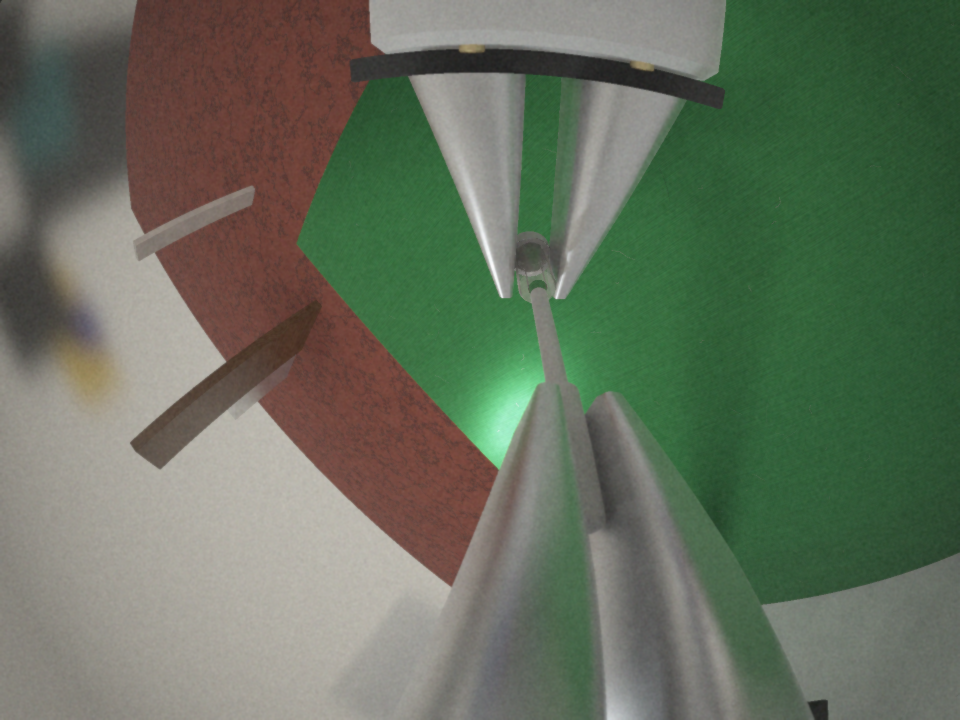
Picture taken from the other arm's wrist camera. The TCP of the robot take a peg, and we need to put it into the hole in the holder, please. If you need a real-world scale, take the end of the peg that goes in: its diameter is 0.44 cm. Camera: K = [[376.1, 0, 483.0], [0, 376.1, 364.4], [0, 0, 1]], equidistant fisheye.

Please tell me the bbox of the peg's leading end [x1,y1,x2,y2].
[530, 287, 546, 301]

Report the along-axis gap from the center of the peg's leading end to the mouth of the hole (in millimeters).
2.5 mm

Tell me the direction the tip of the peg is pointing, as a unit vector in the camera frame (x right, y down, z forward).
[0.00, -0.67, 0.74]

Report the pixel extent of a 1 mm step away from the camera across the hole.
3.2

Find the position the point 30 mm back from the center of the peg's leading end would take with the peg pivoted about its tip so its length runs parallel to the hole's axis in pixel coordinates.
(555, 373)

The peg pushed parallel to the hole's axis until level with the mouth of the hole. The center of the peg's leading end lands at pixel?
(537, 289)

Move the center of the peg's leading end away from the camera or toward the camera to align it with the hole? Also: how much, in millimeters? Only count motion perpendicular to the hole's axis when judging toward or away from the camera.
Toward, 0.3 mm

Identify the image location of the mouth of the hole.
(537, 288)

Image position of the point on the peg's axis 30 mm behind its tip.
(555, 373)

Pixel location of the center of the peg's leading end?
(538, 294)
